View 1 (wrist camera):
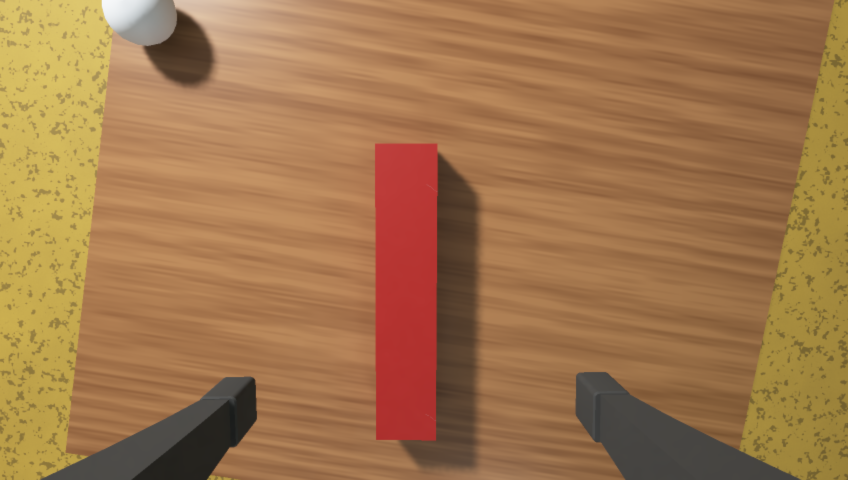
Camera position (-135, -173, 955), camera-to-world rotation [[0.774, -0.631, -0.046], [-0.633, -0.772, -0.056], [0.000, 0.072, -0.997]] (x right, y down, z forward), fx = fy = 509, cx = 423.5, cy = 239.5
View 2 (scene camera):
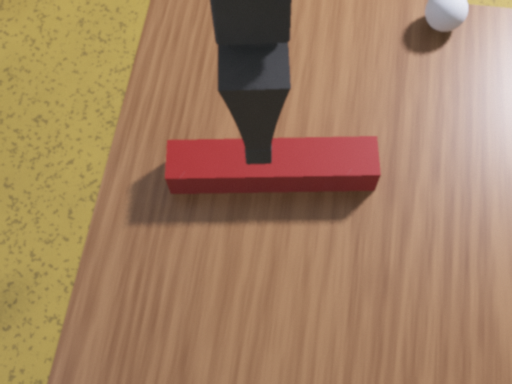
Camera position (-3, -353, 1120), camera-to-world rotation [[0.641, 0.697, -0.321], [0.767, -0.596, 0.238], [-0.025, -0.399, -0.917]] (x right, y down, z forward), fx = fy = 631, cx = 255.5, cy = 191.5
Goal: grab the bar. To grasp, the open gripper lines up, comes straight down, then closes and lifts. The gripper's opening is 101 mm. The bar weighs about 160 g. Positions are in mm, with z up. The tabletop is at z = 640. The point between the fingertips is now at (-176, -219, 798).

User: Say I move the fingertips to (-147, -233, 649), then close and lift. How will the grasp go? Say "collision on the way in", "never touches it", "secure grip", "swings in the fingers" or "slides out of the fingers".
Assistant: collision on the way in
